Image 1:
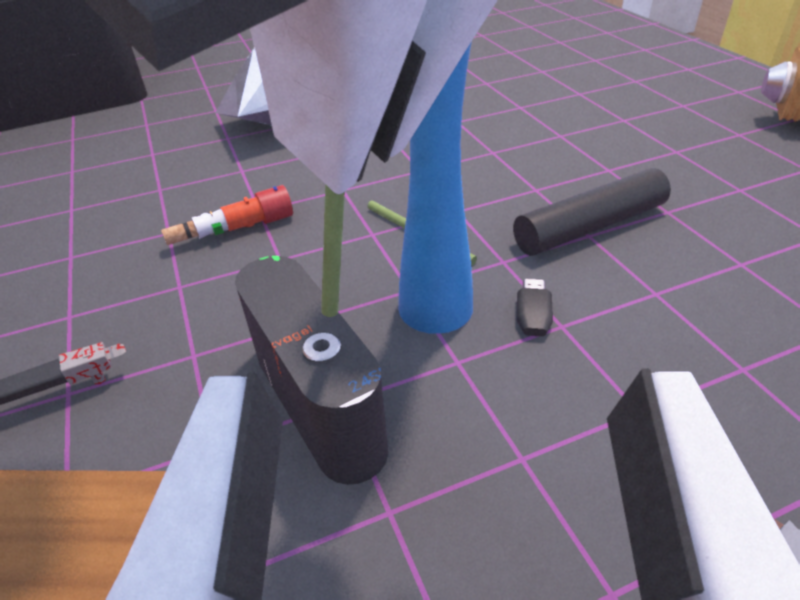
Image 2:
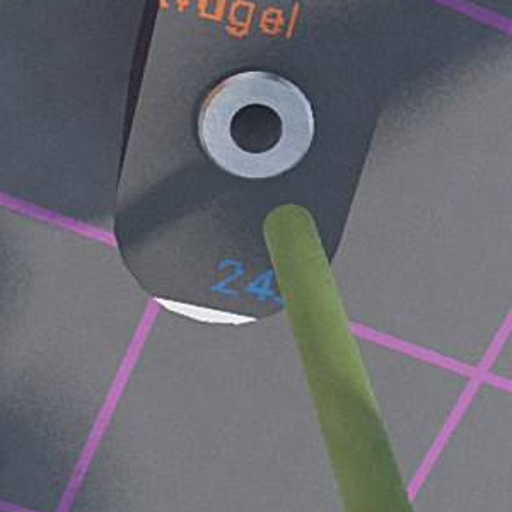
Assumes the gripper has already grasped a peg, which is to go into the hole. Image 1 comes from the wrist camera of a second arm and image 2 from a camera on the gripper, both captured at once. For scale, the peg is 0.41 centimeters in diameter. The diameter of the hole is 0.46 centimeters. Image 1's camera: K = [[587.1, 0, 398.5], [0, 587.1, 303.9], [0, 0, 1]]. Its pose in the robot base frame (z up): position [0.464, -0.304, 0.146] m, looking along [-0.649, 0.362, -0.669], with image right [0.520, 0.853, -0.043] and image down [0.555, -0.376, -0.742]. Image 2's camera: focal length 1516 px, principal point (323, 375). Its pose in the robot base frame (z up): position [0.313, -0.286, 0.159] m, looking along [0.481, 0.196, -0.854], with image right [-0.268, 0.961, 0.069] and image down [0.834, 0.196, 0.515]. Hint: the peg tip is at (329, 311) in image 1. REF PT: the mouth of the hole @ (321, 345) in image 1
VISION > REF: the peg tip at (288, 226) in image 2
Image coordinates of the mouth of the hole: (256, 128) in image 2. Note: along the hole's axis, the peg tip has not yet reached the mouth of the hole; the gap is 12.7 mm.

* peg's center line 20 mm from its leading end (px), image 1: (332, 245)
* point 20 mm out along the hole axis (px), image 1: (310, 287)
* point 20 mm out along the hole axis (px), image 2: (264, 229)
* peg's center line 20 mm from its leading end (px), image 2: (335, 374)
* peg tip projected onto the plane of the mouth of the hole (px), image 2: (281, 164)
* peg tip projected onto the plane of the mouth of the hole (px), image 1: (335, 347)

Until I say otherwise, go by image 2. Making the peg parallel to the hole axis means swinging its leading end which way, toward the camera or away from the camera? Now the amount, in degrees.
6.4° away

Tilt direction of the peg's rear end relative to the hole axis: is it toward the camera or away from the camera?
away

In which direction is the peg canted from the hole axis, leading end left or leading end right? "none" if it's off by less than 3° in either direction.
left

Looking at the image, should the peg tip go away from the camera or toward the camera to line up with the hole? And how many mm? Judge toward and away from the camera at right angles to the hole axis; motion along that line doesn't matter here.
3.5 mm toward

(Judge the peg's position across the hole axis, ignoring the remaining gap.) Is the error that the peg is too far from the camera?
Yes

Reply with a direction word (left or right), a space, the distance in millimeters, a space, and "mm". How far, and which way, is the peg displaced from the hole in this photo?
right 1.9 mm

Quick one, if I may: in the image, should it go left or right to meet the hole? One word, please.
left

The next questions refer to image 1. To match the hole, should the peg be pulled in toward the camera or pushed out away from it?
Pushed out

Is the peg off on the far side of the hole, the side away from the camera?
No

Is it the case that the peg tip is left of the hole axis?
no

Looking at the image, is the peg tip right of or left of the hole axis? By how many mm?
3.6 mm right
